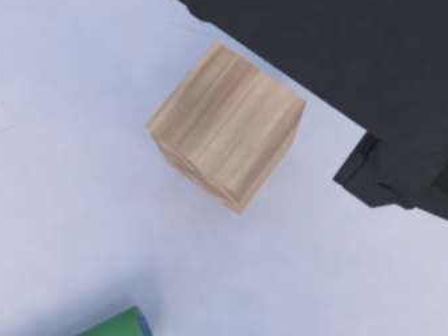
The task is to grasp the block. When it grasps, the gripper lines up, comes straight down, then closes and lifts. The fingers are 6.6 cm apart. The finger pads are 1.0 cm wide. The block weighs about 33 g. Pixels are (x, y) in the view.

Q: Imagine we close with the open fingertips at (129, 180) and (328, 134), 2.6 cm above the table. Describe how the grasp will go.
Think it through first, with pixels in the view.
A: Way in: clear.
The fingers overlap it by 2.4 cm from their tips.
They meet a corner or a slope.
That's too steep for friction to hold.
Answer: It slips out as the fingers close.
